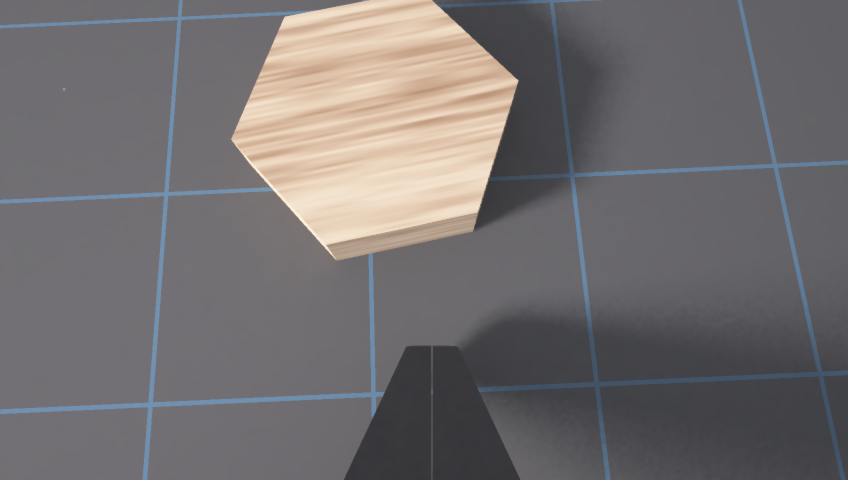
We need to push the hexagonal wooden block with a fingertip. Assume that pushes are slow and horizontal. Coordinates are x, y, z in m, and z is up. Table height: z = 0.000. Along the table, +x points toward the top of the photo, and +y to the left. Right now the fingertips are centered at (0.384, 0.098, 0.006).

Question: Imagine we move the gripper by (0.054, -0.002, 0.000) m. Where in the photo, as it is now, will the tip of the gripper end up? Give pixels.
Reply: (438, 117)

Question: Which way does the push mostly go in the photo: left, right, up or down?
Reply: up

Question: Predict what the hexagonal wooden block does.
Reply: It slides, and turns counterclockwise by about 25° (seen from above).
